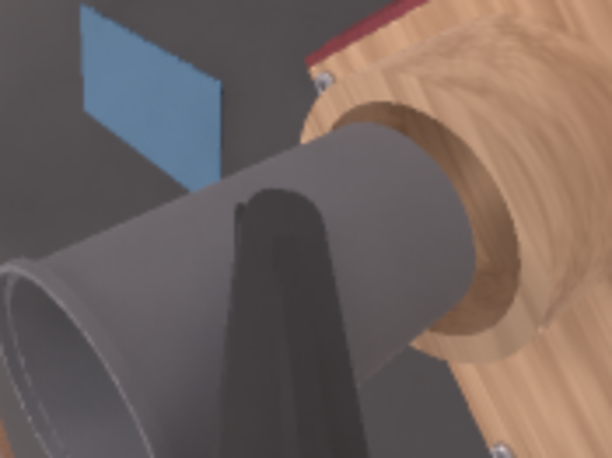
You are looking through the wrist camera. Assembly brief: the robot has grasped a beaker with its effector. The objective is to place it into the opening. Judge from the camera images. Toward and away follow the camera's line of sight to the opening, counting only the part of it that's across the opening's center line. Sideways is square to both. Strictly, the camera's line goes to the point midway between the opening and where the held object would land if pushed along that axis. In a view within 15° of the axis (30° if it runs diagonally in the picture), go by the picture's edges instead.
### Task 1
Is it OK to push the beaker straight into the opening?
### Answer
Yes. It's lined up and straight, so slide it straight in.
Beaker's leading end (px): (388, 219)
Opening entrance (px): (410, 221)
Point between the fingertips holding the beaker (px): (242, 286)
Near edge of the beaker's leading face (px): (450, 181)
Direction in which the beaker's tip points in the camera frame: [0.75, -0.36, 0.55]
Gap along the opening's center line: 5.3 mm
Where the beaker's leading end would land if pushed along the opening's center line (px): (408, 207)
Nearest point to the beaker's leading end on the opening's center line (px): (390, 233)
